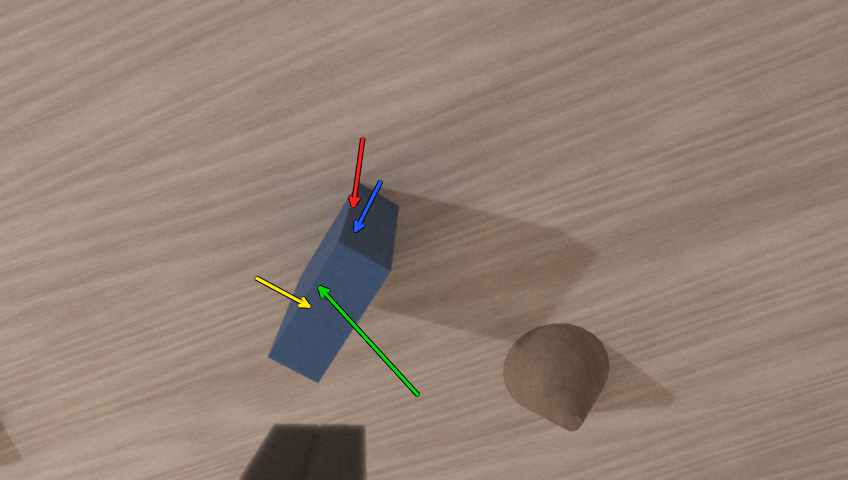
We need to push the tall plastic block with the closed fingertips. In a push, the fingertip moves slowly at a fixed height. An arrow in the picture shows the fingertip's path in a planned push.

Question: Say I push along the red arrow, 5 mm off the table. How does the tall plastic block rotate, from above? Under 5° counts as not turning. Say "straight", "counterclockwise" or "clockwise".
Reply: straight
